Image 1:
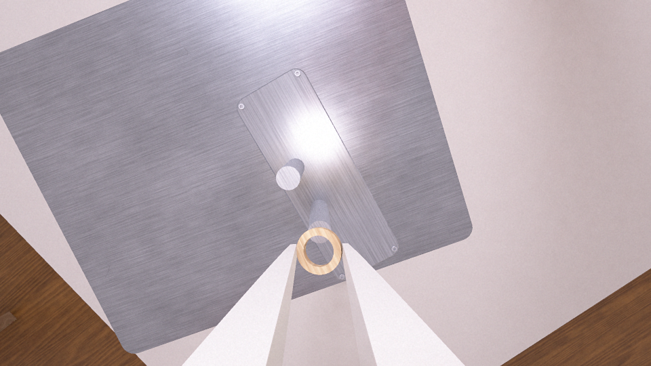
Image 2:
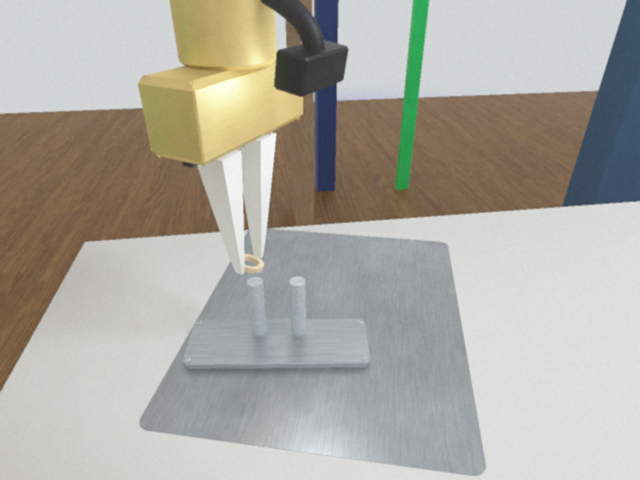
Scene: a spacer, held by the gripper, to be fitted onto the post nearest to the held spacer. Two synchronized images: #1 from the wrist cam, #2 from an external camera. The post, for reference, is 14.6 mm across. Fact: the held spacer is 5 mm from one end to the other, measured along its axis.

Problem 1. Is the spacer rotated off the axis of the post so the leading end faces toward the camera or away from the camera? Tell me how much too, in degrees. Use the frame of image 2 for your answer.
toward, 3°
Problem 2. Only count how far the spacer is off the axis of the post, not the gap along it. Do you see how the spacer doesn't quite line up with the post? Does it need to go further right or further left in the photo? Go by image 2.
It needs to go further right.
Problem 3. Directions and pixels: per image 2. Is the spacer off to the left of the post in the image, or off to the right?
It's off to the left.
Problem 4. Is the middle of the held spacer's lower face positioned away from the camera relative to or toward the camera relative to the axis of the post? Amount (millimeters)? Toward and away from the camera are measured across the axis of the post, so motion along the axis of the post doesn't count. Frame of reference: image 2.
away, 3.1 mm
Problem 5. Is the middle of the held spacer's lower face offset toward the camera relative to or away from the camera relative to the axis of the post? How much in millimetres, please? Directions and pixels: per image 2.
away, 3.1 mm
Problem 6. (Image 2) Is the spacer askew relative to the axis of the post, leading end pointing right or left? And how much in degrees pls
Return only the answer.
left, 18°
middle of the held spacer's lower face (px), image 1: (320, 249)
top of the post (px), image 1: (319, 232)
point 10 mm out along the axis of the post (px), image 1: (319, 237)
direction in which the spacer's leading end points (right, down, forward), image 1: [0.22, 0.05, 0.97]
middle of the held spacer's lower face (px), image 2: (248, 265)
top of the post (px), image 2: (254, 281)
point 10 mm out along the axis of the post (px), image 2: (253, 272)
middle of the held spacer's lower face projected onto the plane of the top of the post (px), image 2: (250, 280)
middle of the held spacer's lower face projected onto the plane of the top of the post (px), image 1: (320, 240)
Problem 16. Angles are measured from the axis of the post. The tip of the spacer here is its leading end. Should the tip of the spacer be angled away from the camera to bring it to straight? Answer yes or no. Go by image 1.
no
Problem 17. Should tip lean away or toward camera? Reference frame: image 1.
toward
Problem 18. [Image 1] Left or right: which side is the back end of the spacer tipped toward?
Left
